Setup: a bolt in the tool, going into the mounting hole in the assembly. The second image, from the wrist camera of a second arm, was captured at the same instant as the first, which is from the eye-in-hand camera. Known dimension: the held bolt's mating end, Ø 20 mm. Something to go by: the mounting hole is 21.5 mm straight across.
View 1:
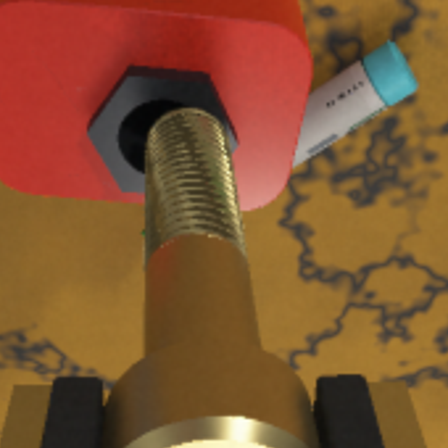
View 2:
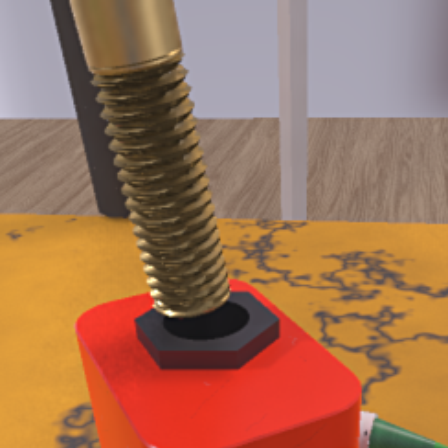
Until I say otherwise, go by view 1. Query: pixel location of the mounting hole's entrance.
[162, 140]
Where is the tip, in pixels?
[187, 146]
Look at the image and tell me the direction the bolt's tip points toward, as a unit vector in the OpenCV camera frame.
[-0.03, -0.63, 0.78]
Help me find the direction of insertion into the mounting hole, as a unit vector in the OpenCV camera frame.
[0.00, -0.71, 0.70]
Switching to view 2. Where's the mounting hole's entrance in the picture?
[206, 318]
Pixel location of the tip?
[192, 299]
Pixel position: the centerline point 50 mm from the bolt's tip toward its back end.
[141, 81]
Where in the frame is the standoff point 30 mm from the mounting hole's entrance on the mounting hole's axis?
[194, 196]
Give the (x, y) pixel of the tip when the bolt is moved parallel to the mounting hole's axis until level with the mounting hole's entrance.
[194, 310]
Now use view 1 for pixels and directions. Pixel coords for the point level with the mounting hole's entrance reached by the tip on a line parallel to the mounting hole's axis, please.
[187, 139]
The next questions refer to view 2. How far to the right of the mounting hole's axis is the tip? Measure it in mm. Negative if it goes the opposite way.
-2.8
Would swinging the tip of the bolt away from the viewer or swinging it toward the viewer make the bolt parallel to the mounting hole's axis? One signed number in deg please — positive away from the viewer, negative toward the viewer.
-1.4
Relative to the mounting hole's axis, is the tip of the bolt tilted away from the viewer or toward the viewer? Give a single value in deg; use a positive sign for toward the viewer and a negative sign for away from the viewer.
-1.4
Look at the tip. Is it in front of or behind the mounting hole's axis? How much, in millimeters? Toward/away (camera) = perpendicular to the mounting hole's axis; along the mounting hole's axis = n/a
Behind, 5.1 mm
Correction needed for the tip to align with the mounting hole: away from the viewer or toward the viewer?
Toward
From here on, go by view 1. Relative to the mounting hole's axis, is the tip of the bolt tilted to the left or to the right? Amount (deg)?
Left, 1.5°
